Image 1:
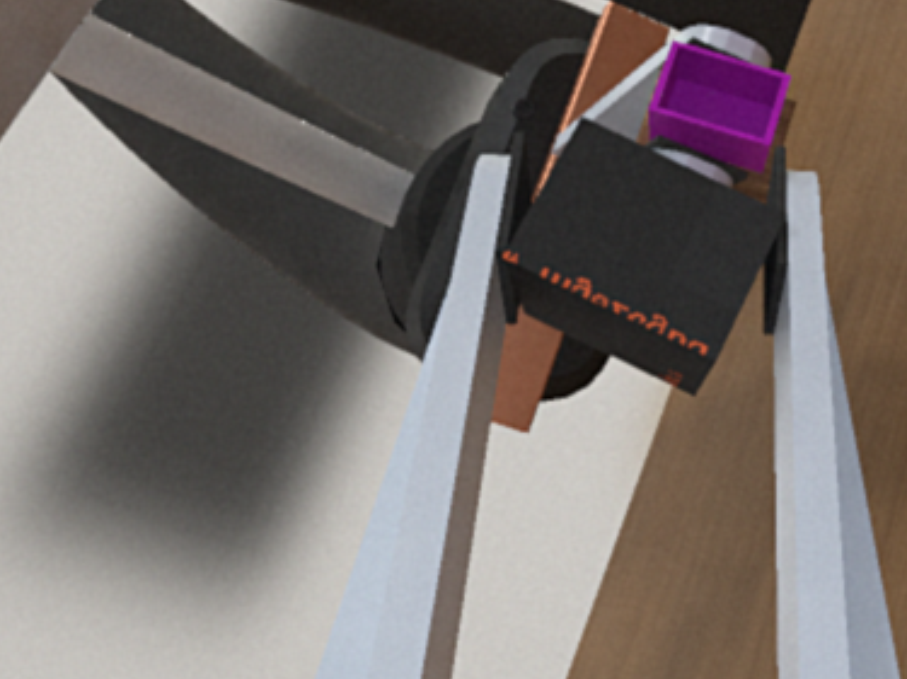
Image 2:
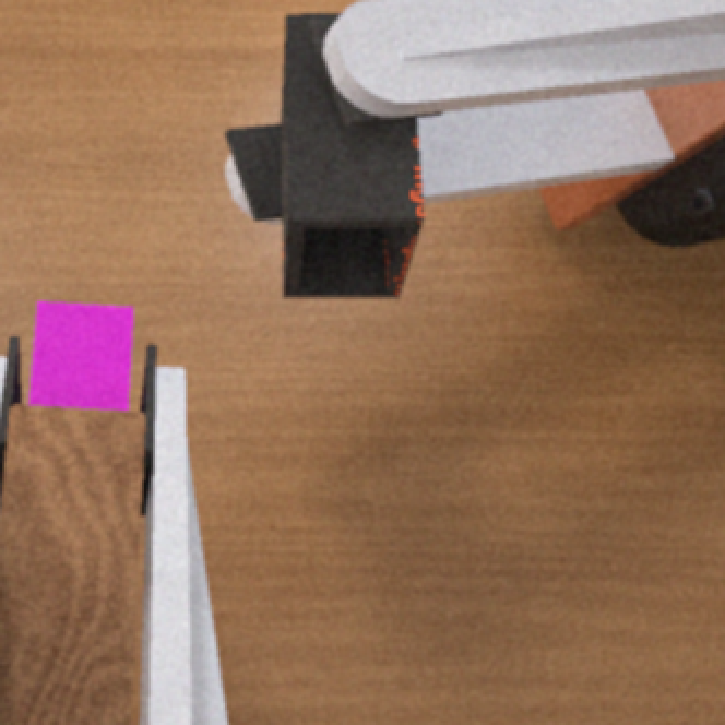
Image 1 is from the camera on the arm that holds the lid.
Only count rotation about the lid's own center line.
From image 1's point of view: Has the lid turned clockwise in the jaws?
yes

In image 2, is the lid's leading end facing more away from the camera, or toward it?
toward

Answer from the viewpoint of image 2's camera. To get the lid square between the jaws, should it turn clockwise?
yes

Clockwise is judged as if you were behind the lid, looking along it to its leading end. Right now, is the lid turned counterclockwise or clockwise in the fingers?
clockwise

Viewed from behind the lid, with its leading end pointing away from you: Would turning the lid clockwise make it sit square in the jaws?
no
